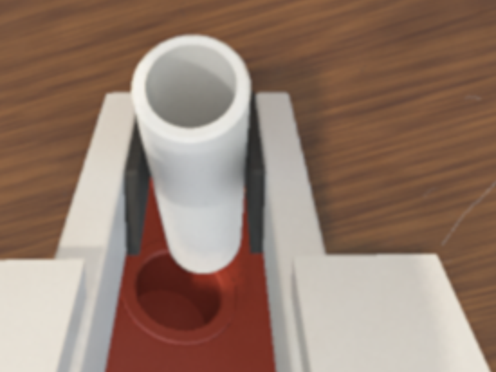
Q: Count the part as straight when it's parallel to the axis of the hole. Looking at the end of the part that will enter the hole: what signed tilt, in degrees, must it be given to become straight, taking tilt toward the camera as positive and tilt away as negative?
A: 28°

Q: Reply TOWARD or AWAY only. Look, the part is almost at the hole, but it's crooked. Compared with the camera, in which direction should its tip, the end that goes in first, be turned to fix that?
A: TOWARD

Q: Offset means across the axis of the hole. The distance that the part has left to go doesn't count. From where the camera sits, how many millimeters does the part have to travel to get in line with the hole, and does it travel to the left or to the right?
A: 1 mm, to the left

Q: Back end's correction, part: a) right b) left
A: a

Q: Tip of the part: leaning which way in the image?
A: Right

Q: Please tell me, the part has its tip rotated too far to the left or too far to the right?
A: Too far to the right.
